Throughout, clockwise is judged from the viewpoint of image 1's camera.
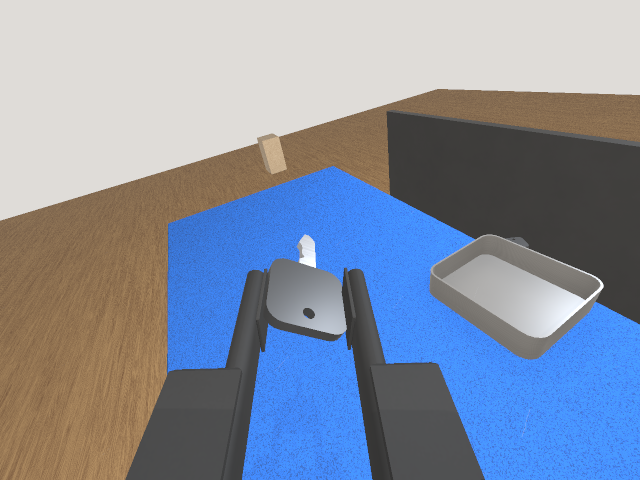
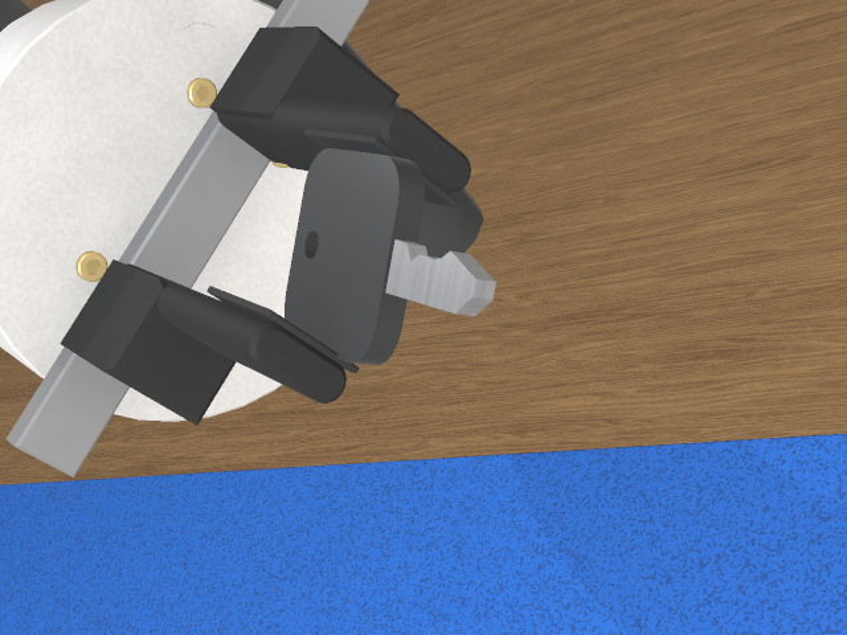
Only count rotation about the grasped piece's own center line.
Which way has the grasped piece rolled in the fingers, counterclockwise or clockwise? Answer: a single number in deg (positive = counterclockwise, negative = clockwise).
-23.8

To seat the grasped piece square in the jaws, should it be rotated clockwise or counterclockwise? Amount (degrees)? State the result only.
23.8° counterclockwise

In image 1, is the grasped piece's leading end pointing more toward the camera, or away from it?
away
